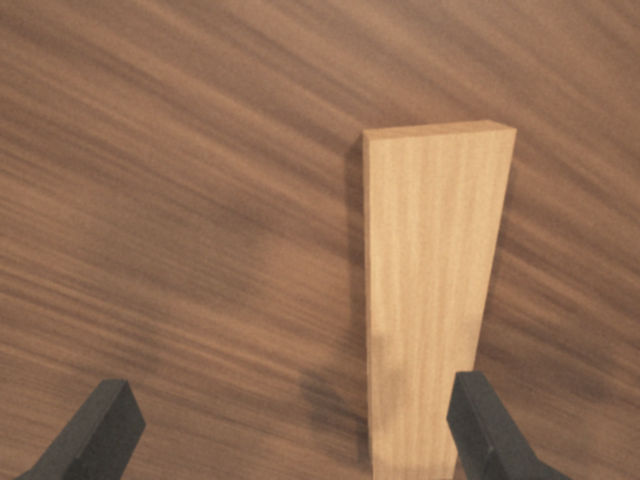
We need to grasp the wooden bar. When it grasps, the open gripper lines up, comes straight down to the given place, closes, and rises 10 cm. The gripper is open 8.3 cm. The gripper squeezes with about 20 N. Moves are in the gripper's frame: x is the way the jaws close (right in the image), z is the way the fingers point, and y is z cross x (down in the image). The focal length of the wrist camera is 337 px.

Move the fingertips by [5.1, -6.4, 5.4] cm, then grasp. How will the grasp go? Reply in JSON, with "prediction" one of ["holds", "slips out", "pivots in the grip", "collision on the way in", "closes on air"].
{"prediction": "holds"}
